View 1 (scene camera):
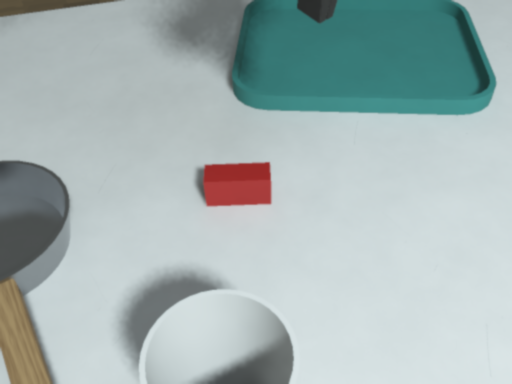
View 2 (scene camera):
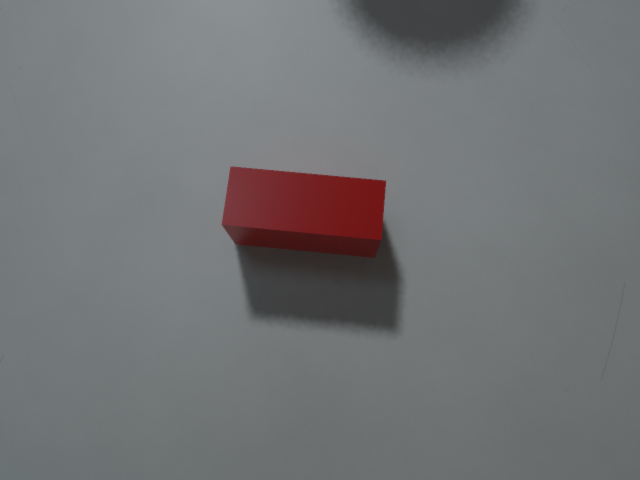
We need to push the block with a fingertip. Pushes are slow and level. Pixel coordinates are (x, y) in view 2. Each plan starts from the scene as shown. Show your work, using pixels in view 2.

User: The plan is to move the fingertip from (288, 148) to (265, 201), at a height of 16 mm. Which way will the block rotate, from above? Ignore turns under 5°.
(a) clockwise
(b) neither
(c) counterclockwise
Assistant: Center of mass: (306, 214)
Looking along the push, its line passes 17 mm right of the center of mass.
Pushing on the right turns it counterclockwise.
Answer: c

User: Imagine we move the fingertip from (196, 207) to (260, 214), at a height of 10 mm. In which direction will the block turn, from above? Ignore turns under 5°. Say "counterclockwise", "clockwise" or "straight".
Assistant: Center of mass: (306, 214)
The line of the push goes through the center of mass.
That leaves almost no lever to turn it.
Answer: straight

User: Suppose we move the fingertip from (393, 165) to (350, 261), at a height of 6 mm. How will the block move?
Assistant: Center of mass: (306, 214)
Looking along the push, its line passes 24 mm left of the center of mass.
Pushing on the left turns it clockwise.
Answer: It slides, and turns clockwise by about 60° (seen from above).

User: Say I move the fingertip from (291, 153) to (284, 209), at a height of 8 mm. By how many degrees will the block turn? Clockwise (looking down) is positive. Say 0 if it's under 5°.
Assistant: Center of mass: (306, 214)
Looking along the push, its line passes 10 mm right of the center of mass.
Pushing on the right turns it counterclockwise.
Answer: -32

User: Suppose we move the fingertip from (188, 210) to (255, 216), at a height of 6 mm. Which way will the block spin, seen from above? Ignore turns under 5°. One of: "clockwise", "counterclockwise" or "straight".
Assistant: Center of mass: (306, 214)
The line of the push goes through the center of mass.
That leaves almost no lever to turn it.
Answer: straight

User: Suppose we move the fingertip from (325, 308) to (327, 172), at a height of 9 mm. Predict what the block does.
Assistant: Center of mass: (306, 214)
Looking along the push, its line passes 8 mm right of the center of mass.
Pushing on the right turns it counterclockwise.
Answer: It slides, and turns counterclockwise by about 40° (seen from above).

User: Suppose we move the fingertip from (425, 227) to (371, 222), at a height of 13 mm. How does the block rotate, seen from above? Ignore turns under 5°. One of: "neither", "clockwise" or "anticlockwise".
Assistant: Center of mass: (306, 214)
The line of the push goes through the center of mass.
That leaves almost no lever to turn it.
Answer: neither

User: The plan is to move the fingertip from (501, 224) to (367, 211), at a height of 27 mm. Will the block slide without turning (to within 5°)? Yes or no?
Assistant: Center of mass: (306, 214)
The line of the push goes through the center of mass.
That leaves almost no lever to turn it.
Answer: Yes
